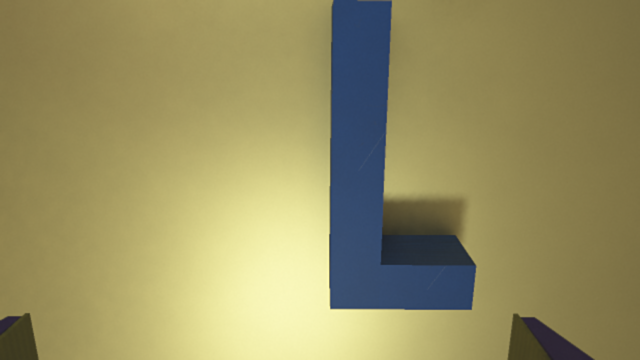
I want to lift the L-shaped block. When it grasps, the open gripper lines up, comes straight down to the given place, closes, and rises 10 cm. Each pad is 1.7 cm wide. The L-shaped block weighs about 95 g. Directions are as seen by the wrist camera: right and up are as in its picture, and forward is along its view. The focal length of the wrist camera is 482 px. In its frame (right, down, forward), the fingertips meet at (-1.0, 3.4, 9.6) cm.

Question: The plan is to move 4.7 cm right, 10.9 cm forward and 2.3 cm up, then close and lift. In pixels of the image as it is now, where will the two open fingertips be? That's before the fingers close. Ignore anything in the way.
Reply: (296, 205) and (517, 205)

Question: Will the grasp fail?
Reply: No.
